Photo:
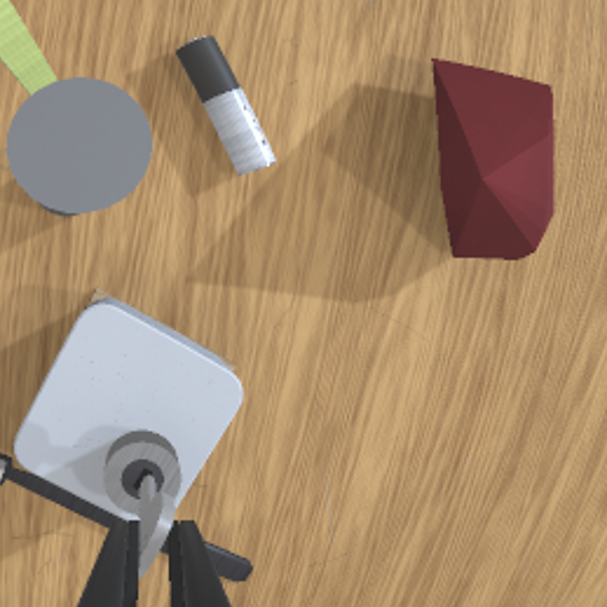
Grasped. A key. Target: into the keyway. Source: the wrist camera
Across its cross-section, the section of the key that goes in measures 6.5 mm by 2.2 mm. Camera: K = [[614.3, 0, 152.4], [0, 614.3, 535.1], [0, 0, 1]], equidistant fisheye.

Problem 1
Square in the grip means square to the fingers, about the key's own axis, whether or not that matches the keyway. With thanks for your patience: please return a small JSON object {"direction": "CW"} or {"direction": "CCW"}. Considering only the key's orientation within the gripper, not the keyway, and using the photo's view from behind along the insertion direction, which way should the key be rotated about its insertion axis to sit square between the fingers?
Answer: {"direction": "CCW"}

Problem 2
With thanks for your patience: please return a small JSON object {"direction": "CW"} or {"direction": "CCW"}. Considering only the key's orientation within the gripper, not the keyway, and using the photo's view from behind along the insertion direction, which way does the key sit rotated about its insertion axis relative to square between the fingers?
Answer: {"direction": "CW"}

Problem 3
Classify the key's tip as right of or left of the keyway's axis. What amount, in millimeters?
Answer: right, 1.0 mm

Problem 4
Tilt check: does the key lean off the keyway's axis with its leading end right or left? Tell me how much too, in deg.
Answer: 0.0°

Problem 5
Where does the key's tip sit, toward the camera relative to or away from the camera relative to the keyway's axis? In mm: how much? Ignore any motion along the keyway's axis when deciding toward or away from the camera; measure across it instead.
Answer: away, 0.8 mm

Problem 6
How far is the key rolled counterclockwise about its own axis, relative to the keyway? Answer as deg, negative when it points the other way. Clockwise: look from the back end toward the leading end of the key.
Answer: 2.2

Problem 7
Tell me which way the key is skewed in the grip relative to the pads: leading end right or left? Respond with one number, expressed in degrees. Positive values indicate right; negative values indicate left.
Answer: -1.8

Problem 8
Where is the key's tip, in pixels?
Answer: [145, 482]

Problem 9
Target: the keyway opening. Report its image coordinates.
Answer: [142, 479]

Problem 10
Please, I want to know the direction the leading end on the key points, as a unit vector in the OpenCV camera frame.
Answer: [-0.03, -0.42, 0.91]

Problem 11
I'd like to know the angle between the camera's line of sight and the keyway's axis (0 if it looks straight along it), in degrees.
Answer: 19.8°

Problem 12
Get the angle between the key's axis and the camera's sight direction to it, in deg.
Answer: 20.1°

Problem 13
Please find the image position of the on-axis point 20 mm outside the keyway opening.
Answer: [143, 505]

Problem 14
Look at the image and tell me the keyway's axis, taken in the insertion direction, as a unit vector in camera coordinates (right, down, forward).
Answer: [-0.03, -0.42, 0.91]

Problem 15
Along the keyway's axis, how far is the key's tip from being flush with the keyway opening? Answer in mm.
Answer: 0.1 mm

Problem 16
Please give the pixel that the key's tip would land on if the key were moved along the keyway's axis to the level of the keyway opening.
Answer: [145, 482]

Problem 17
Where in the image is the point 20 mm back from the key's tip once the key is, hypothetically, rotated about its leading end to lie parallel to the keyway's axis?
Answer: [147, 508]

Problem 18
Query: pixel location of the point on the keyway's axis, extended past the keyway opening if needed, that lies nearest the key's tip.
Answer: [142, 479]
